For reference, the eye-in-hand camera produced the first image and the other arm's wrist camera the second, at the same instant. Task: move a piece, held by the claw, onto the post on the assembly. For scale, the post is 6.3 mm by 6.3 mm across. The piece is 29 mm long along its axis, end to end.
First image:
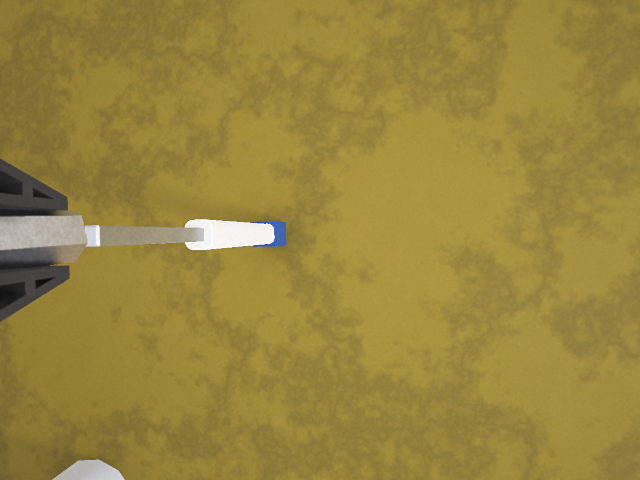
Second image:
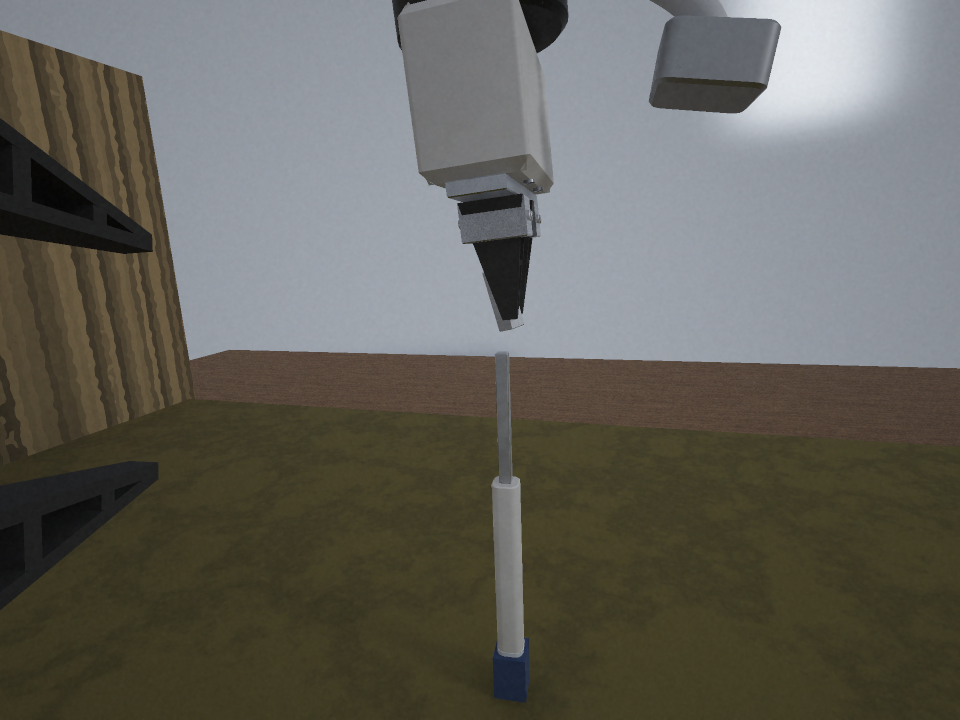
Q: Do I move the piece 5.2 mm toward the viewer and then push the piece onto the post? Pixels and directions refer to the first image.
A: No. That move goes the wrong way. Swing the piece's rear end 3° toward the top of the picture and 14° toward the viewer, pivoting on its leading end. Roll it 18° anticlockwise, as seen from its rear end. Move the piece 5.2 mm away from the viewer. Then guide it straight on.
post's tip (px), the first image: (88, 236)
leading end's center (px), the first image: (70, 235)
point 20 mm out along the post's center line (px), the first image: (28, 236)
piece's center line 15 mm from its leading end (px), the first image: (6, 238)
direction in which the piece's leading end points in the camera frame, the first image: [0.40, -0.07, 0.91]
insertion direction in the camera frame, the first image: [0.17, -0.02, 0.99]
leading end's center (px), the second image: (511, 327)
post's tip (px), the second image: (501, 352)
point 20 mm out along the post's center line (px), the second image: (500, 312)
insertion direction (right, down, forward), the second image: [0.04, 0.98, 0.22]
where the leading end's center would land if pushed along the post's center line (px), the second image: (512, 352)
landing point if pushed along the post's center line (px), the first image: (104, 234)
